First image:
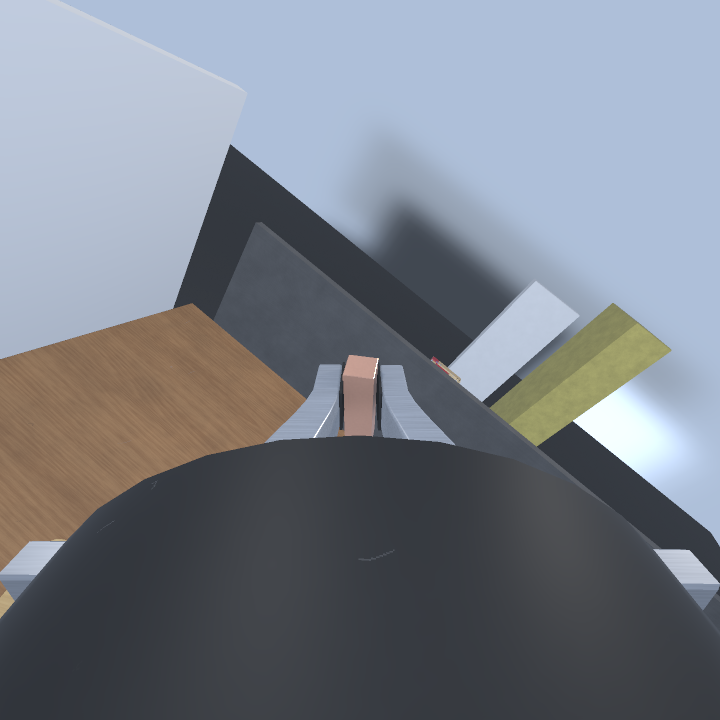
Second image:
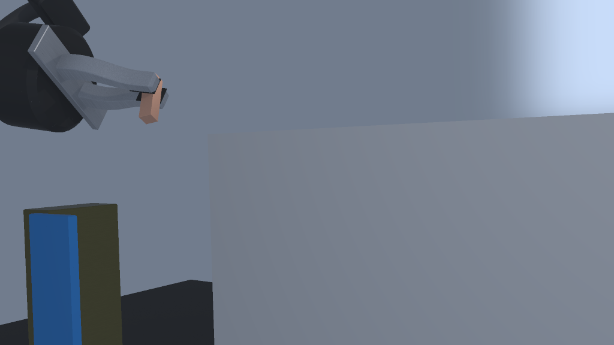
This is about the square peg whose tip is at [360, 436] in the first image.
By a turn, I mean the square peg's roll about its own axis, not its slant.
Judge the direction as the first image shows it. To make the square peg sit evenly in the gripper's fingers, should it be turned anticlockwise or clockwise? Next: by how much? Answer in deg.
anticlockwise, 10°
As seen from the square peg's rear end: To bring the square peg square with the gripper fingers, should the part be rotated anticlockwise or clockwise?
anticlockwise
